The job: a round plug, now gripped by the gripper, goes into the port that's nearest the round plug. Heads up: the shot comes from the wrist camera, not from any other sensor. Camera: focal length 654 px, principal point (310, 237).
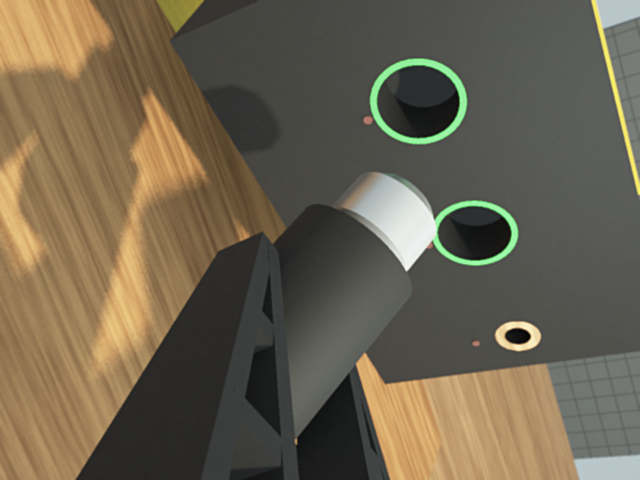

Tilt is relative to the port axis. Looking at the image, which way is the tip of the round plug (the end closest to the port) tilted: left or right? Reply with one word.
right
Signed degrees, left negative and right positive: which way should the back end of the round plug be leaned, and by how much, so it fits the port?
+27°
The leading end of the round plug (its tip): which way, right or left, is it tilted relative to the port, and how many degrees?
Right, 27°
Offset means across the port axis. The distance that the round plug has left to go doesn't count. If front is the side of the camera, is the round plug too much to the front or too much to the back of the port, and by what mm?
Too much to the back, 0.8 mm.
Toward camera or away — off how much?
0.8 mm away from the camera.
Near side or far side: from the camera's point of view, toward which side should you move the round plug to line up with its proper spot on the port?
Near side
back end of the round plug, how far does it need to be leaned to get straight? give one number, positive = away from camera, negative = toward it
-20°
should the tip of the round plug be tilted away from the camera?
yes
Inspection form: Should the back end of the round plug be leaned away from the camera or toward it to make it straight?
The back end should be leaned 20° toward the camera.
